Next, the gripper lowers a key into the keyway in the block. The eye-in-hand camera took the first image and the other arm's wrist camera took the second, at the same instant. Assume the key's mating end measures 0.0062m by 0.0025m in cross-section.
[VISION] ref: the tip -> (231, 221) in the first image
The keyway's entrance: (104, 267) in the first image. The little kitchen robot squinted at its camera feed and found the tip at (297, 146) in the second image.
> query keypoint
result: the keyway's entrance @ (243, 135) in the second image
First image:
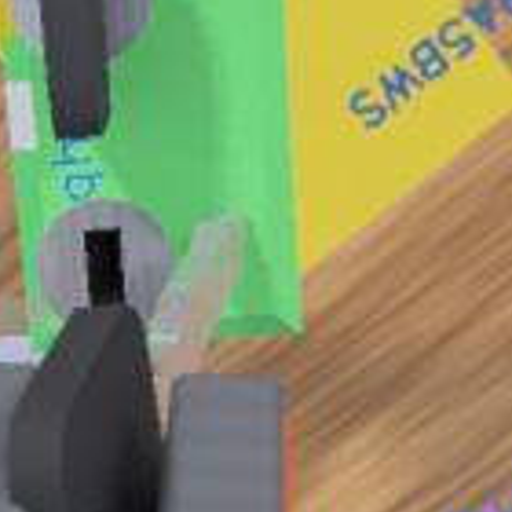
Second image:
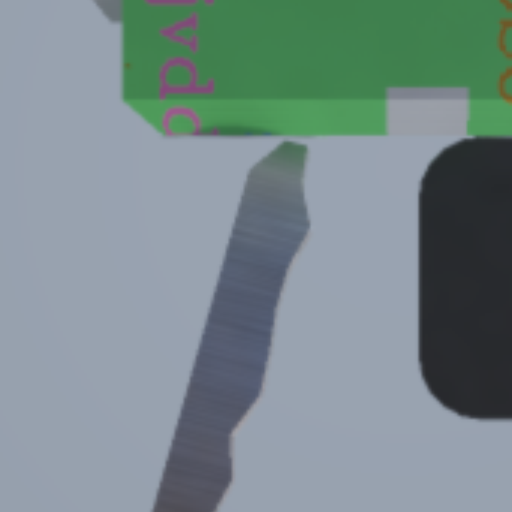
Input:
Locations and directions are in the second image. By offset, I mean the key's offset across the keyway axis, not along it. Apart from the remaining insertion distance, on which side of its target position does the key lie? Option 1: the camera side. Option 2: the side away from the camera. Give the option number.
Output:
2
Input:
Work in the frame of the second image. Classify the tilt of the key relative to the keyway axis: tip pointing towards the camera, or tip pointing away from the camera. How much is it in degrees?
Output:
Away, 13 deg
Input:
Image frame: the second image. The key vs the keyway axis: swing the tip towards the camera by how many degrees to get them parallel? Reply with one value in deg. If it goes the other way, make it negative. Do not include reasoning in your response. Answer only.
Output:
13
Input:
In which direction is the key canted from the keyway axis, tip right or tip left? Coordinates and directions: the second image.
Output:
Right
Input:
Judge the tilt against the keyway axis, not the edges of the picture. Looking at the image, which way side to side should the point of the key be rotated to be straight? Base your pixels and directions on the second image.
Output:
Left
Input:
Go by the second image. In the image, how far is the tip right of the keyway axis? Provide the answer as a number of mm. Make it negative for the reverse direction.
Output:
4
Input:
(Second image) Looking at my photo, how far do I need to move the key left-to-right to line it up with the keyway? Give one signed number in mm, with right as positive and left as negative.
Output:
-4 mm
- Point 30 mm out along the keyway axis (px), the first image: (83, 342)
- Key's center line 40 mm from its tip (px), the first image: (111, 462)
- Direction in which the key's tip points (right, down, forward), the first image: [0.30, -0.55, 0.78]
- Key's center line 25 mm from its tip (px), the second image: (213, 450)
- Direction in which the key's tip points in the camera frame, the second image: [0.25, -0.94, 0.22]
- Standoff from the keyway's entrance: 1 mm
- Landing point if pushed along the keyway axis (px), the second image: (297, 136)
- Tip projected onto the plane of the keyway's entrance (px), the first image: (231, 220)
